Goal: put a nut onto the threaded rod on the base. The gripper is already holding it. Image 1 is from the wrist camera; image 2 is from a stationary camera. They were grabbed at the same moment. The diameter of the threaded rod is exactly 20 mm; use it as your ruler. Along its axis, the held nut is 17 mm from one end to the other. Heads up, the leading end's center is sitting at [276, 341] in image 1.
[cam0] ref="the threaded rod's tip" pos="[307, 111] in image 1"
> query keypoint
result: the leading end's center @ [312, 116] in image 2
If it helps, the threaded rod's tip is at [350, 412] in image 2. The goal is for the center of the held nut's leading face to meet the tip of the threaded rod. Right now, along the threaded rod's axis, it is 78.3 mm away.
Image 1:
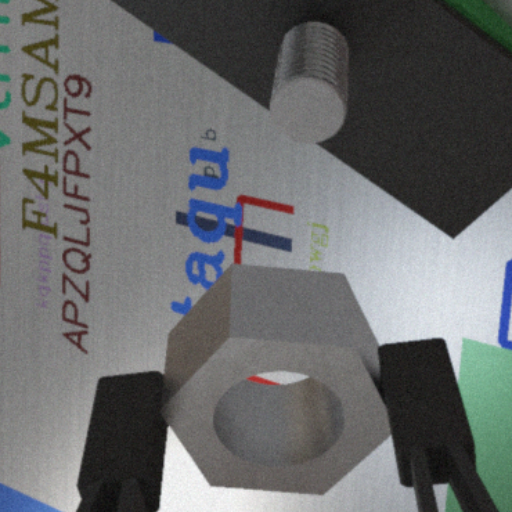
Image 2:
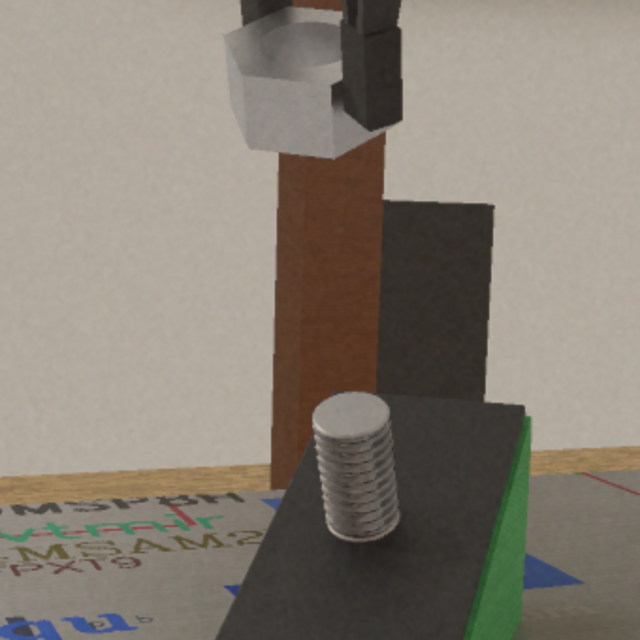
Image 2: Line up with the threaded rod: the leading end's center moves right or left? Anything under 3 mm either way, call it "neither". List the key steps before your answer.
Leading end at [312, 116], threaded rod at [350, 412]
Gap along the axis ≈ 78.3 mm
Pushed straight on, it lands at [348, 410]
Its miss has a component of 2.4 px left
Scale that way ≈ 4.03 px/mm
Offset = 2.4 / 4.03 = 0.6 mm
Answer: neither
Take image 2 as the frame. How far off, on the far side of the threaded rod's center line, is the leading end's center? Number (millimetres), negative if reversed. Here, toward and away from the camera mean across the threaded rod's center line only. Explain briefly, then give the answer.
Image 2: leading end at [312, 116], threaded rod at [350, 412]
Image 1: leading end at [276, 341], threaded rod at [307, 111]
Let g be the gap along the axis, d the offset away from image 2's camera, and s the offset to the right in image 2
s ≈ -0.6 mm
In image 2 it looks 64.3 mm out along the axis: 0.81 g + 0.58 d = 64.3
In image 1 it looks -1.1 mm across the axis (right is positive): -0.97 d + 0.23 s = -1.1
Solving: g = 78.7 mm, d = 1.0 mm
Answer: 1.0
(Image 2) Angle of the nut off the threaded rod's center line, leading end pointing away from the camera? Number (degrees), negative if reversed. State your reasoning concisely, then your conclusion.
Leading end at [312, 116]
10 mm back along its center line: [310, 74]
If it were straight, that would be at [307, 72]
The difference has a component of 1.9 px towards the camera
At about 1.8 px/mm, that's 1.9 / 1.8 = 1.1 mm
Its rear end leans asin(1.1 / 10) = 6° that way, so its leading end points away from the camera
Answer: 6
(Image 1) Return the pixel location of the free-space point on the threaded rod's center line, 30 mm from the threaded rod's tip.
[300, 180]
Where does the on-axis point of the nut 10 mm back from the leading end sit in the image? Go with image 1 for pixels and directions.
[277, 385]
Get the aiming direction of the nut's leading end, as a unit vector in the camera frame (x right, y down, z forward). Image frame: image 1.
[0.00, -0.44, 0.90]
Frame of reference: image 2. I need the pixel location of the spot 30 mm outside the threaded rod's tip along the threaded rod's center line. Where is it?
[338, 309]
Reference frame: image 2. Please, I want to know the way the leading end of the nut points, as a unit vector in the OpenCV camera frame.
[0.00, 0.75, 0.66]
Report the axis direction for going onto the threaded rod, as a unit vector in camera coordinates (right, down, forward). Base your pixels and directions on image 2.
[0.07, 0.81, 0.58]
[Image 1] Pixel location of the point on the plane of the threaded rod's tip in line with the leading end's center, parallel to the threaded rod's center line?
[302, 112]
